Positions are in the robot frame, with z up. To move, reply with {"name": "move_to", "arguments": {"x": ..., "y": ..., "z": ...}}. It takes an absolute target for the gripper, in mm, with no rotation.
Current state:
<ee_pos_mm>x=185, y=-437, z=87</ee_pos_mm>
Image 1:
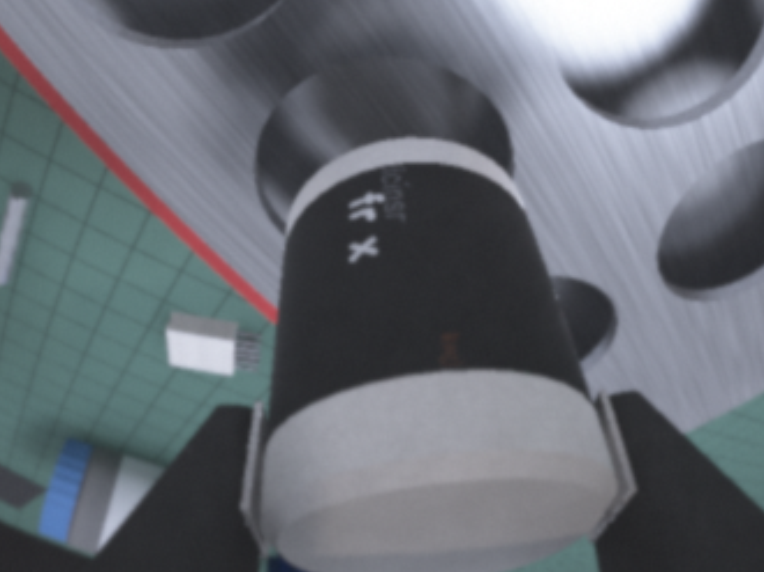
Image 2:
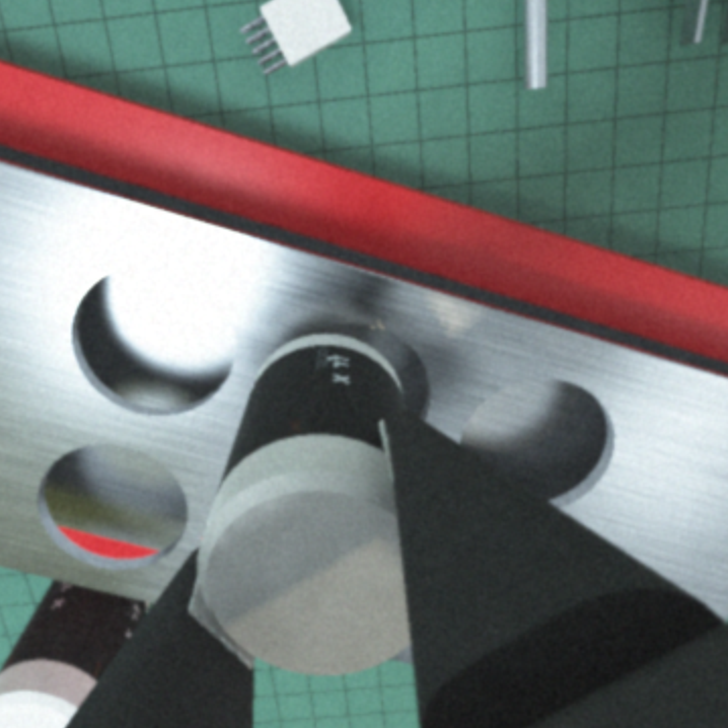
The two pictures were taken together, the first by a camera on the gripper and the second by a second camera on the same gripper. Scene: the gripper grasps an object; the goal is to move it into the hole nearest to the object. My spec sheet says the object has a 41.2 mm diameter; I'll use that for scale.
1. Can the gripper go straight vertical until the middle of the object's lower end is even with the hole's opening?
{"name": "move_to", "arguments": {"x": 185, "y": -437, "z": 81}}

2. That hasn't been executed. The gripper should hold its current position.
{"name": "move_to", "arguments": {"x": 185, "y": -437, "z": 87}}
